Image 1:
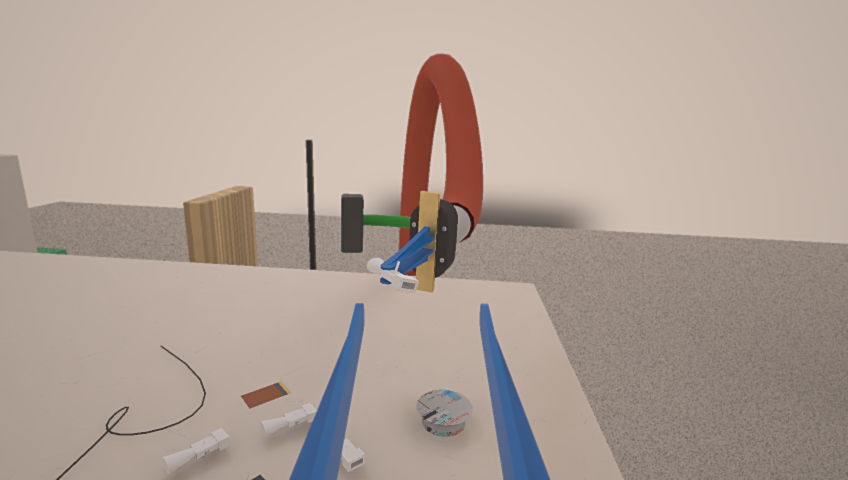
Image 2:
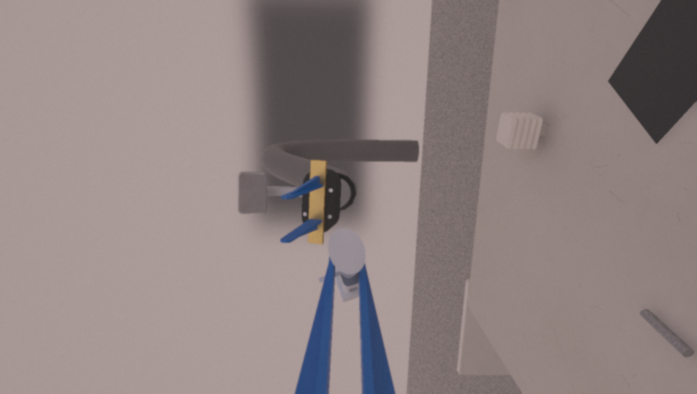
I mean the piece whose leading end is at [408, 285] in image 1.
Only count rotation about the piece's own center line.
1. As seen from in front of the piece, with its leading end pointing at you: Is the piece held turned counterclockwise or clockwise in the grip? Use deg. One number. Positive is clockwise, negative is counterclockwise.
18.6

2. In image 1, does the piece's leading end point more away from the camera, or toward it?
Toward
